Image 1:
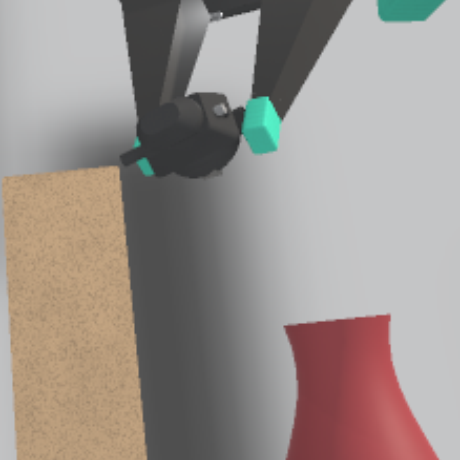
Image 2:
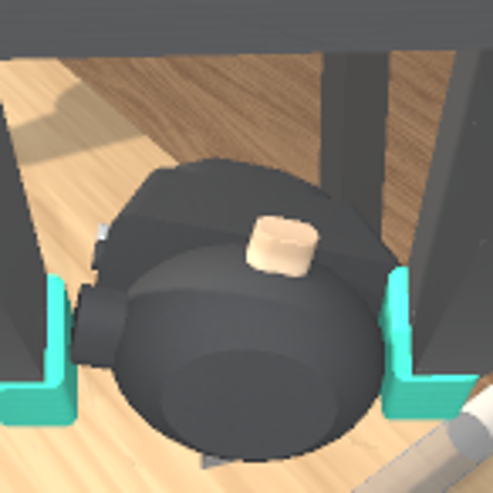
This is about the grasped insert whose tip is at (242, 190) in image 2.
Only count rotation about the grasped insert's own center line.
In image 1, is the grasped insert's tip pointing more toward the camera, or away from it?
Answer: toward
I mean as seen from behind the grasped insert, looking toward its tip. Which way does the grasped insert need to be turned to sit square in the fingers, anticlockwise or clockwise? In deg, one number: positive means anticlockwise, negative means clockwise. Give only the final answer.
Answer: +15
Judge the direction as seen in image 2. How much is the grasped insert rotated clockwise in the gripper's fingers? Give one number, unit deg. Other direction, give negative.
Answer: +15
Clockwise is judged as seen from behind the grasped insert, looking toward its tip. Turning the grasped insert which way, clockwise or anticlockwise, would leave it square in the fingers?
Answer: anticlockwise
